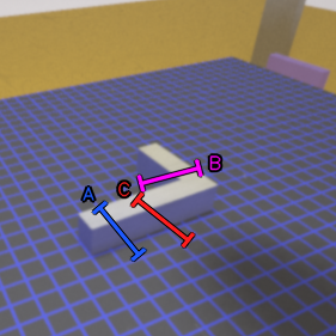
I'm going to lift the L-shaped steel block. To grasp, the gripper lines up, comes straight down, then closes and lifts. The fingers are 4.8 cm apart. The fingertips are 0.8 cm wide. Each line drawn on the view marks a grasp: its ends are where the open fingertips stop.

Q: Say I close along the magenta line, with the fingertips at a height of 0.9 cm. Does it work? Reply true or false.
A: true
